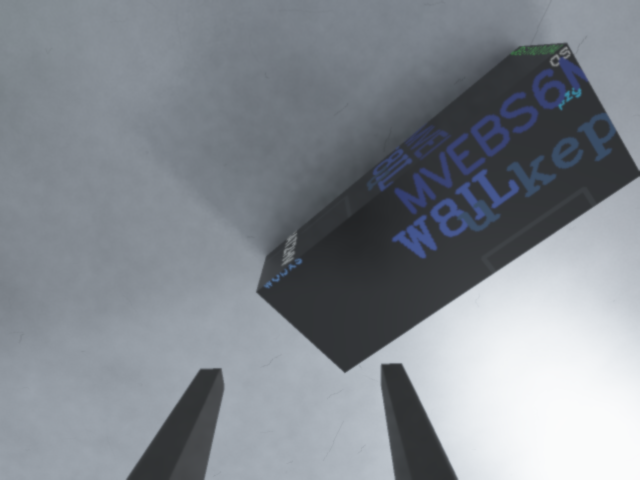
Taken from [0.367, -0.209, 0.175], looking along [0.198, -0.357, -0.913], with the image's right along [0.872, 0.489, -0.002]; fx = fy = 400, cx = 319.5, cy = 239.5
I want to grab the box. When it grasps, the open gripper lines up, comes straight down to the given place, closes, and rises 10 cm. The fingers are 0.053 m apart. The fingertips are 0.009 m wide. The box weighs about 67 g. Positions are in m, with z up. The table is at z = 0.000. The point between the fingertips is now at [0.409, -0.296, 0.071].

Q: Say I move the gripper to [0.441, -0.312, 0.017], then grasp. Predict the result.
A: It slips out as the fingers close.
